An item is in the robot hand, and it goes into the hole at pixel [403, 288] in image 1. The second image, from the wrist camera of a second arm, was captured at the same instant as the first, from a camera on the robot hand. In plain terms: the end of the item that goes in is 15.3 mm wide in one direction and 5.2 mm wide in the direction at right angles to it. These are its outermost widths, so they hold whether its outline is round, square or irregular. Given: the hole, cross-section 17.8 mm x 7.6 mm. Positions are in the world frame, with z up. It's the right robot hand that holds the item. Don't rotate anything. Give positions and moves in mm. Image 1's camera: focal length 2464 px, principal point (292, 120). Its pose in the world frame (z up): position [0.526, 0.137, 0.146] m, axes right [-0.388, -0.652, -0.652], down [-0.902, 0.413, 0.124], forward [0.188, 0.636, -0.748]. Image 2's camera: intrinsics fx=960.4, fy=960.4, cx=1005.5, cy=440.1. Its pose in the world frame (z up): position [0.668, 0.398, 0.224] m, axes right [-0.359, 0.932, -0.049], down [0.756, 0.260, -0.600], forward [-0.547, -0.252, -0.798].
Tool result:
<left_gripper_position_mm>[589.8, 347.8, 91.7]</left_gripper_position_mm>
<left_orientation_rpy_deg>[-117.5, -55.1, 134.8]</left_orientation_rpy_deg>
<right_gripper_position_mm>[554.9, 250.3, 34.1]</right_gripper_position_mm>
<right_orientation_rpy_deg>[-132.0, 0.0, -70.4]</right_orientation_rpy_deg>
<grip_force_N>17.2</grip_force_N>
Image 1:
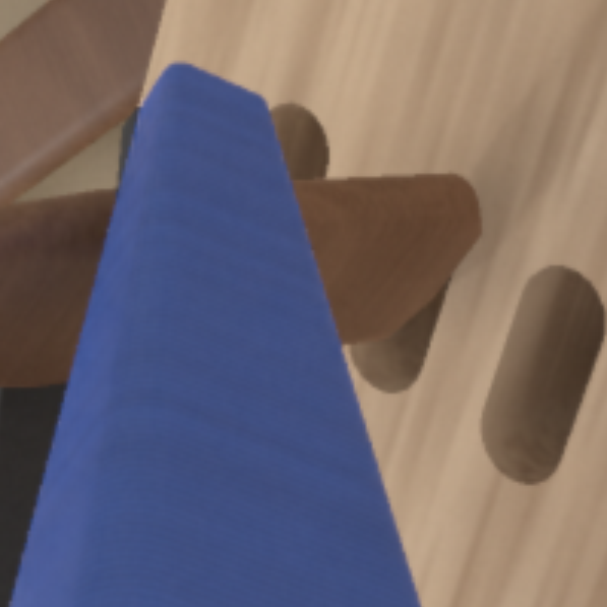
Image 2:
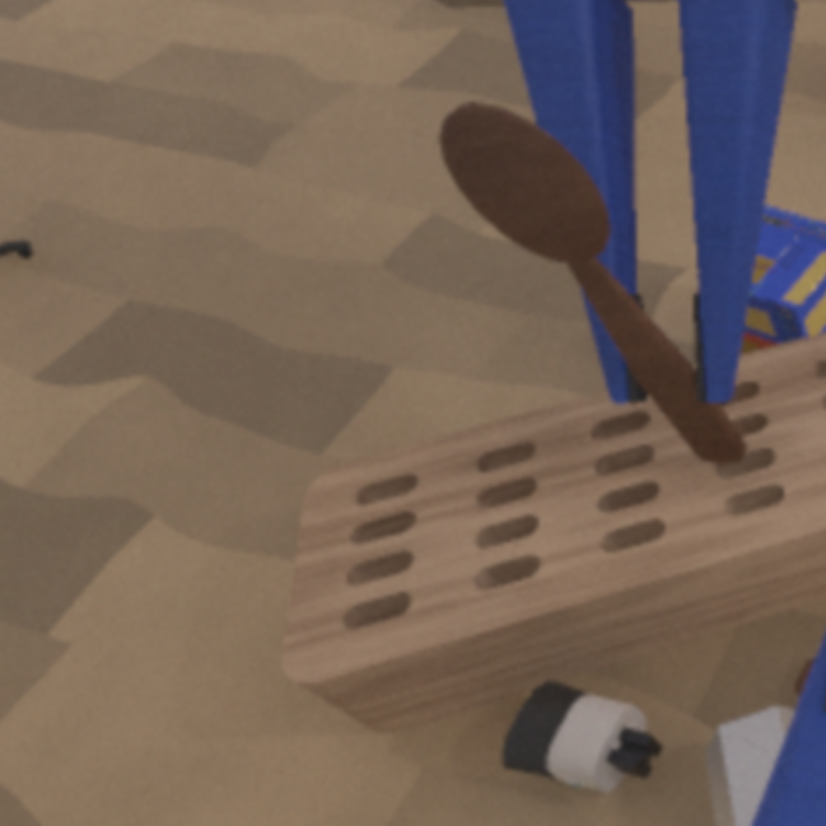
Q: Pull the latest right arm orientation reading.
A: [-132.0, 0.0, -70.4]

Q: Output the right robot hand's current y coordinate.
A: 250.3 mm
